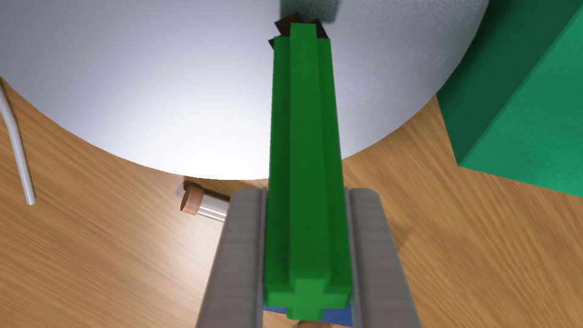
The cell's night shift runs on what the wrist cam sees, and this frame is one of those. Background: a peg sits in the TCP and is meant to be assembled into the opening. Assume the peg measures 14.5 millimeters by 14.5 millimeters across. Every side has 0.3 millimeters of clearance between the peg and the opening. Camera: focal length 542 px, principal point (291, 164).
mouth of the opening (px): (298, 39)
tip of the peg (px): (301, 46)
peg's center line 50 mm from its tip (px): (304, 185)
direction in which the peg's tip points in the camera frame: [0.00, -0.71, 0.71]
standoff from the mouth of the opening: 0.4 cm
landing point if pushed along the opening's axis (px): (301, 37)
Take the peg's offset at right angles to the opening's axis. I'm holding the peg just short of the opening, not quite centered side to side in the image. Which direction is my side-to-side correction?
Leftward.
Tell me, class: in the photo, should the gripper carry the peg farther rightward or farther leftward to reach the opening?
It should carry it farther leftward.
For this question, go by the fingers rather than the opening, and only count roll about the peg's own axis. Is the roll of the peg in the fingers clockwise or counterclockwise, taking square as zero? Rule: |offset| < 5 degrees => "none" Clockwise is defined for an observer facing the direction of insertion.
none
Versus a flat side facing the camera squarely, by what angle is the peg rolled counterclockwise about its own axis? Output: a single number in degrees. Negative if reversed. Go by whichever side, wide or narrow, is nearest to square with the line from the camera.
-4.8
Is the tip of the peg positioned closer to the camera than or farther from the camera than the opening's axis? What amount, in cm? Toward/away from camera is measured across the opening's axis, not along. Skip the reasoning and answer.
closer, 0.1 cm
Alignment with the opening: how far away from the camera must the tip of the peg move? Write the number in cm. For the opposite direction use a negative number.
+0.1
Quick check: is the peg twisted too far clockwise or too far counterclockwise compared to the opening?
clockwise
